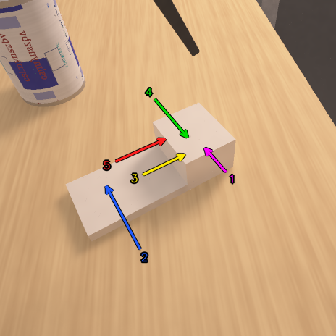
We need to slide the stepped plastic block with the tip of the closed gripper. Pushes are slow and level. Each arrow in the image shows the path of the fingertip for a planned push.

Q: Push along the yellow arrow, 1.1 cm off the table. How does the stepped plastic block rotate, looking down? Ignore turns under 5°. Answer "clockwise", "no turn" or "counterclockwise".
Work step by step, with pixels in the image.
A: The push goes from (143, 174) to (184, 155).
In the image, it goes mostly right.
The center of mass is at (173, 158).
The push's line passes through the center of mass.
Pushing right, through the center of mass, slides it with almost no turn.
Answer: no turn
